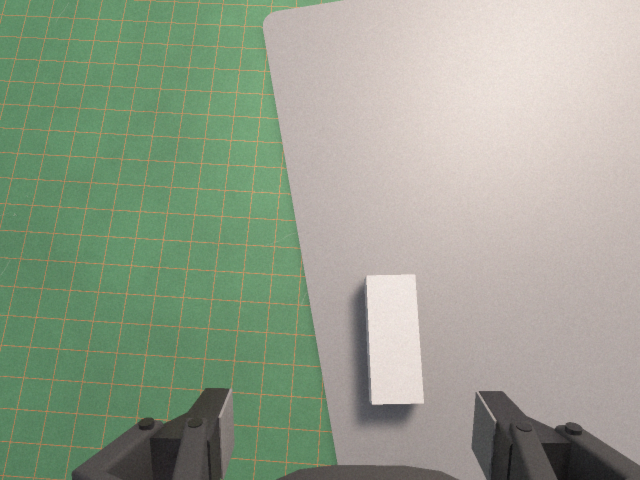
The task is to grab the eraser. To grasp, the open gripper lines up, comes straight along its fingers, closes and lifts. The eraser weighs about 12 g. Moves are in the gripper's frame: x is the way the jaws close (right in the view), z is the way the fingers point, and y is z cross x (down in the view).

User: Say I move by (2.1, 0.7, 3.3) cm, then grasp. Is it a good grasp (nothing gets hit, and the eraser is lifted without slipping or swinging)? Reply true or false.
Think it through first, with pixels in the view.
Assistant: Open fingertips: (297, 386) and (496, 388)
Their height above the table: 0.9 cm
Way in: clear.
The fingers overlap it by 0.6 cm from their tips.
Width at the pads: 2.2 cm
Once gripped, the pads press on it head-on.
Weight: about 12 g
Center of mass: (392, 337)
The pads can hold that.
Answer: true
